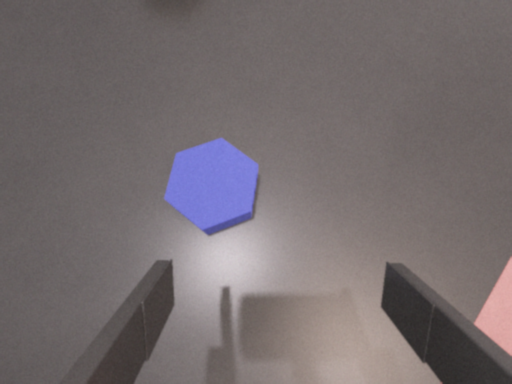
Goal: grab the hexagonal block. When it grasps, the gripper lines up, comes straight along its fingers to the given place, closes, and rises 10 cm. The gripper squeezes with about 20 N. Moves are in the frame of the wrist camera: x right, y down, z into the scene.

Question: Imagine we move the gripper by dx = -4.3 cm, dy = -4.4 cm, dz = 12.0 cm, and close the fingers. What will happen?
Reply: It's held firmly, and lifts cleanly.

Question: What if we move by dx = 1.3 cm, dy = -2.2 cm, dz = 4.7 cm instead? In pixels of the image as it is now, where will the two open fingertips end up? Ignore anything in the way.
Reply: (224, 211) and (365, 213)

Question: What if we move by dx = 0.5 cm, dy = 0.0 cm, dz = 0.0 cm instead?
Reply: (186, 282) and (396, 284)

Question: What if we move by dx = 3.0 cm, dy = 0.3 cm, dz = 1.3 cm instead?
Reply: (256, 280) and (440, 282)

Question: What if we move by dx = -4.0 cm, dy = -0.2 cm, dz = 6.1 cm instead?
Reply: (137, 244) and (266, 246)
